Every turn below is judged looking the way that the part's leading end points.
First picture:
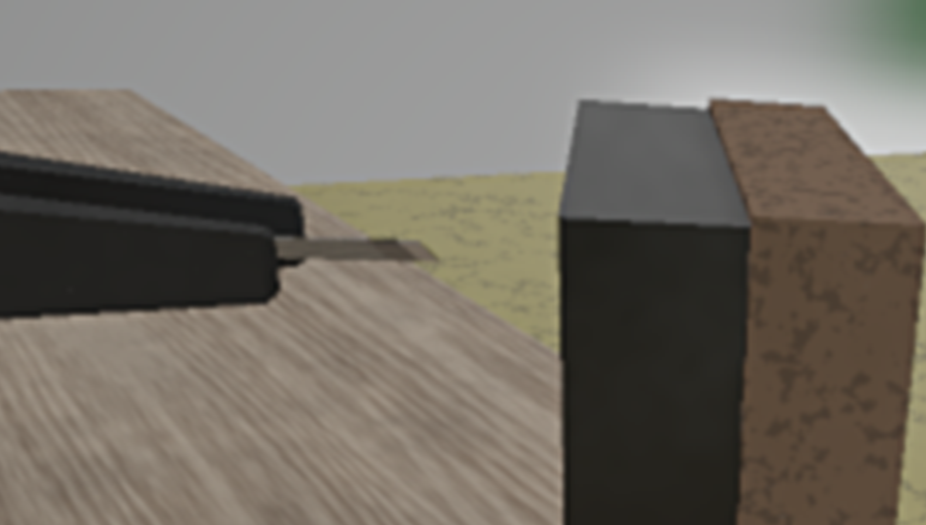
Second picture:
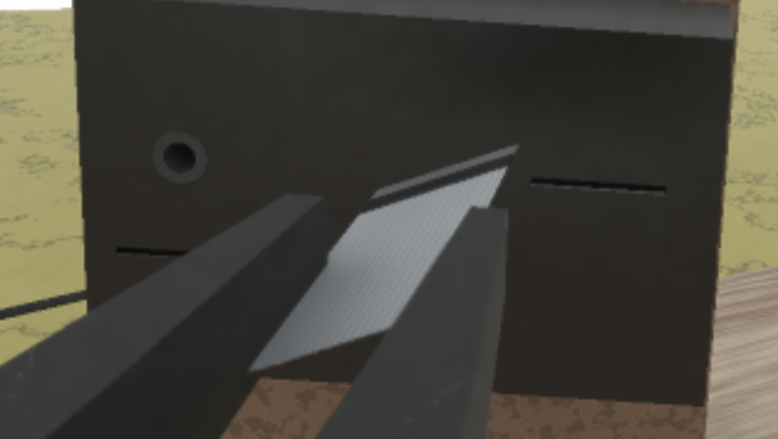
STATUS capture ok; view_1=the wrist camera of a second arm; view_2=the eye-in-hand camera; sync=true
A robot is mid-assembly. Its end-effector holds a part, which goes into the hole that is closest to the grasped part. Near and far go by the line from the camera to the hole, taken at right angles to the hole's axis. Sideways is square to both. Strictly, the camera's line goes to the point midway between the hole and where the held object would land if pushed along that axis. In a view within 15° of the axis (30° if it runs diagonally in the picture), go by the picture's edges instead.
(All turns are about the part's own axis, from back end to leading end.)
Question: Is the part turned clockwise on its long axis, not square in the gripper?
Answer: no
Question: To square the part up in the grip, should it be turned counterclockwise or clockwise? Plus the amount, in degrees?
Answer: clockwise, 23 deg
